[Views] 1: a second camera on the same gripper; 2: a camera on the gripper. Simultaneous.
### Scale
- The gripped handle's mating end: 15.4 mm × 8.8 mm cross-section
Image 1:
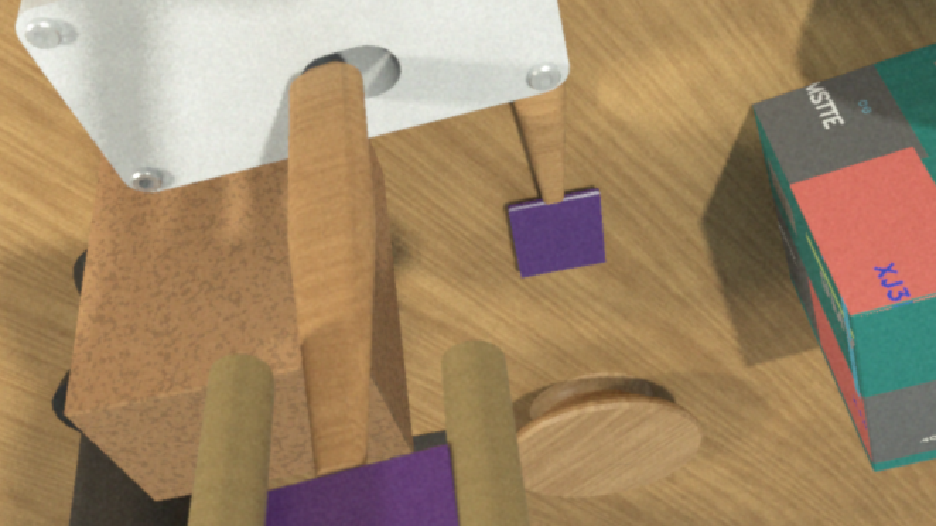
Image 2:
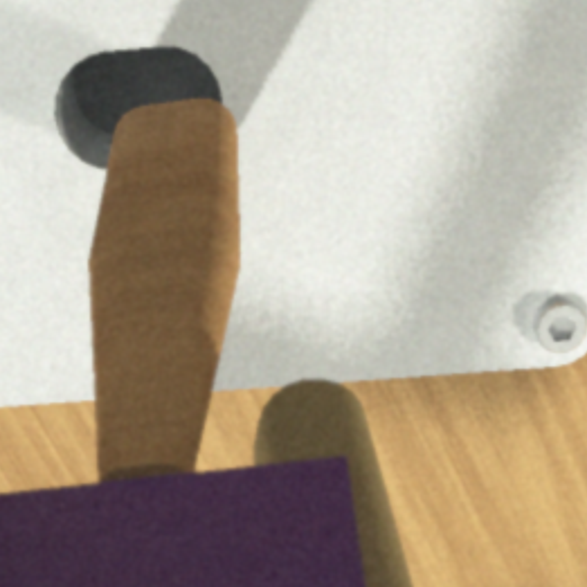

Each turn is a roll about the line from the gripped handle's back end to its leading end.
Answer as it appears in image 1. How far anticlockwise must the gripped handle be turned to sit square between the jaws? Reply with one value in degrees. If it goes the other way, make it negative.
-15
